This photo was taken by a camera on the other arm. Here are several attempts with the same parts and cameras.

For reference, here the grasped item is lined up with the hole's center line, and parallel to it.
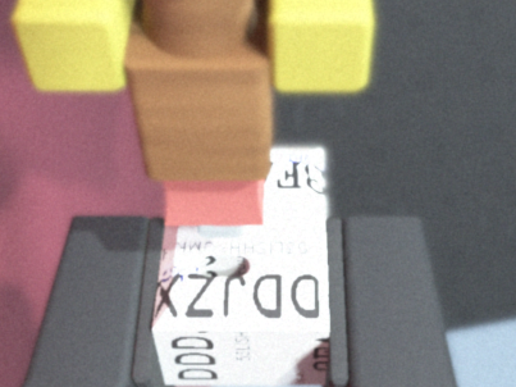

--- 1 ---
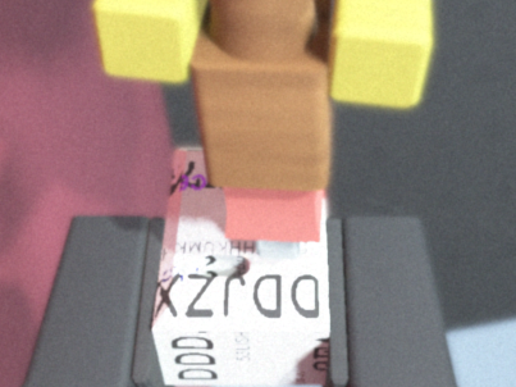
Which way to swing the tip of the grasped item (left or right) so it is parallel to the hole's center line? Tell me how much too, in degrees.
2 degrees left
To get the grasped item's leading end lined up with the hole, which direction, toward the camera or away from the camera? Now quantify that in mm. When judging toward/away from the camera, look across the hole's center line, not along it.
1 mm away
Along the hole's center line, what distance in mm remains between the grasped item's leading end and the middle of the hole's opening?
4 mm

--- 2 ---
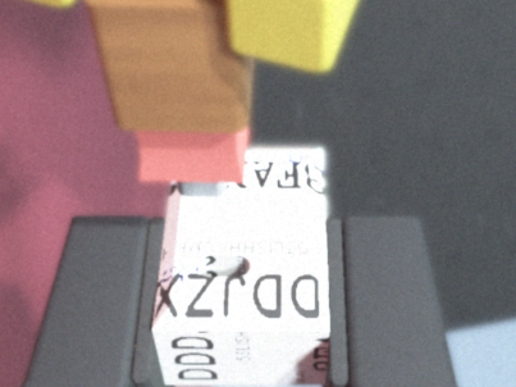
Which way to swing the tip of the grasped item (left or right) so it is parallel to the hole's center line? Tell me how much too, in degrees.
0 degrees
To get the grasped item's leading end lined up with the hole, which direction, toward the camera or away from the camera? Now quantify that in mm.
1 mm toward
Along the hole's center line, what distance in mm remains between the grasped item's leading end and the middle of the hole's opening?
14 mm

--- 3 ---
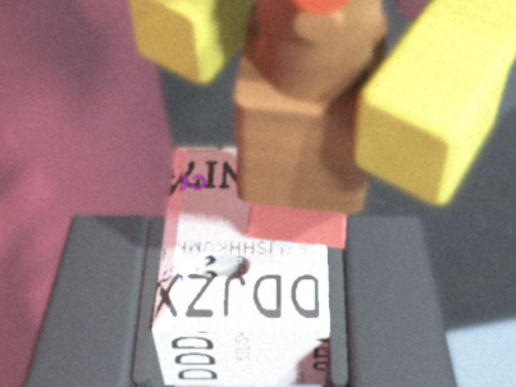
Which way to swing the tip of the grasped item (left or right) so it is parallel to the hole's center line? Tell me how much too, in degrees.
2 degrees right
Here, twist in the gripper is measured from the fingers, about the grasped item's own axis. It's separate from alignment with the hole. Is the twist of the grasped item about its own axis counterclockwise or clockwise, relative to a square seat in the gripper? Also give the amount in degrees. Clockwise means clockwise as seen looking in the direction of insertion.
27 degrees counterclockwise
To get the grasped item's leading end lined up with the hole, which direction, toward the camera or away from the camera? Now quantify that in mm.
1 mm away
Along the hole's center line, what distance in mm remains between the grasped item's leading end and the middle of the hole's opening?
6 mm

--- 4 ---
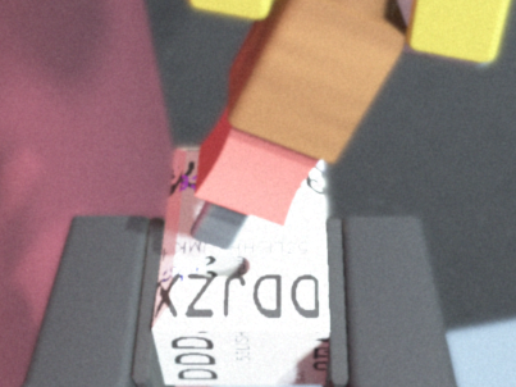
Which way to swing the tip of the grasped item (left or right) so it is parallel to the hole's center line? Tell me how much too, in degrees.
28 degrees right
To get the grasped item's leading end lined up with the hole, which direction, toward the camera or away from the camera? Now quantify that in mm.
1 mm away
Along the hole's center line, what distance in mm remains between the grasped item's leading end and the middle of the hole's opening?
7 mm
